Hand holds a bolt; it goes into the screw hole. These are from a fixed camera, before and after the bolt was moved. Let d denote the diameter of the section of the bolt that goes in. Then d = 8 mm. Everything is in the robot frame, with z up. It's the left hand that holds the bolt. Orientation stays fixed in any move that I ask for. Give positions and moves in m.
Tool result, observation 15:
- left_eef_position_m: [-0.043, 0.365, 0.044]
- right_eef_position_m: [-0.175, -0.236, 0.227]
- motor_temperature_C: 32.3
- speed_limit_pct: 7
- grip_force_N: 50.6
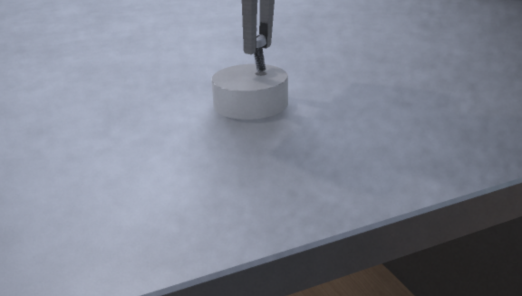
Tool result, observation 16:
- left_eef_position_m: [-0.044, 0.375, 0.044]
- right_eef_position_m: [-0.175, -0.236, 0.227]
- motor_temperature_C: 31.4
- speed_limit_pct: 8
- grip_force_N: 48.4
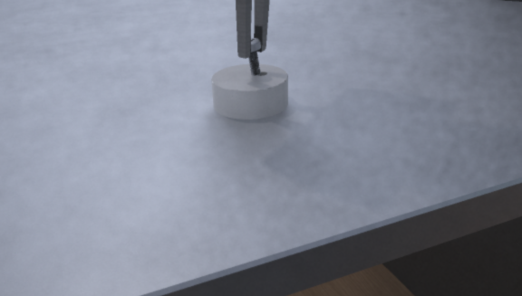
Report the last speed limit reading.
8%

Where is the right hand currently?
[-0.175, -0.236, 0.227]
